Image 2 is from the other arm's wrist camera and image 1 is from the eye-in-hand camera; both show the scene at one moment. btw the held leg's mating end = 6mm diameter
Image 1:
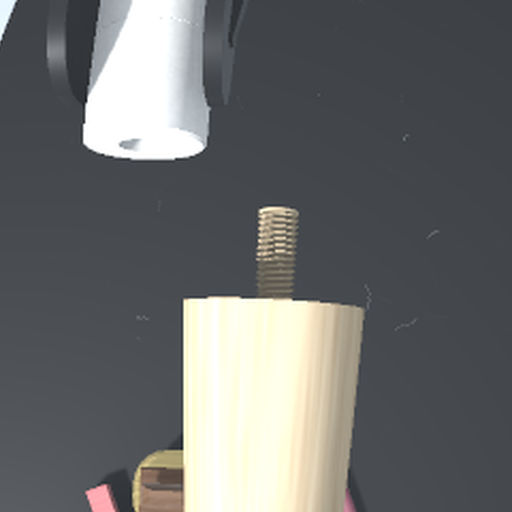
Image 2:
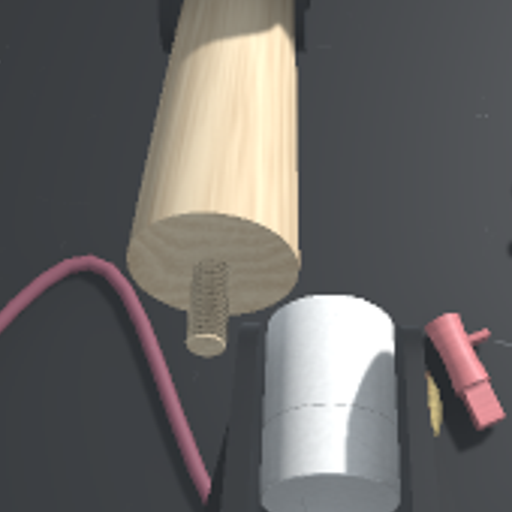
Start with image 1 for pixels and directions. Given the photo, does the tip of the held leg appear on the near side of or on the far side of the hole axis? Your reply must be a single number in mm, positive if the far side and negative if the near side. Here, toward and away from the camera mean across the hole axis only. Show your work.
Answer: Image 1: tip at [279, 210], hole at [144, 145]
Image 2: tip at [205, 346], hole at [330, 328]
Let g be the gap along the axis, d the offset away from image 1's camera, and s the offset to the right in image 1
s ≈ 19.2 mm
In image 1 it looks 8.3 mm out along the axis: 0.96 g + 0.26 d - 0.03 s = 8.3
In image 2 it looks -2.8 mm out along the axis: 0.84 g - 0.54 d - 0.05 s = -2.8
Solving: g = 5.9 mm, d = 12.5 mm
Answer: 12.5
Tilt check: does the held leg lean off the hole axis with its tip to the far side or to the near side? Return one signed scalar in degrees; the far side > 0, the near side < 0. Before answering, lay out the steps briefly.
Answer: If it were straight, the held leg would be seen about 80° from end-on
It's seen about 79° from end-on
Its rear end leans 80 - 79 = 1° to the near side, so its tip points to the far side
Answer: 1
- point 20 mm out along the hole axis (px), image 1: [134, 294]
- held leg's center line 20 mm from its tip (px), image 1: [271, 342]
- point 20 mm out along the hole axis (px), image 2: [330, 209]
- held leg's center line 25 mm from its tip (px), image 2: [217, 213]
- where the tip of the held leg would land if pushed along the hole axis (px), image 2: [202, 381]
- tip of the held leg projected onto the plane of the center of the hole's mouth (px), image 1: [281, 173]
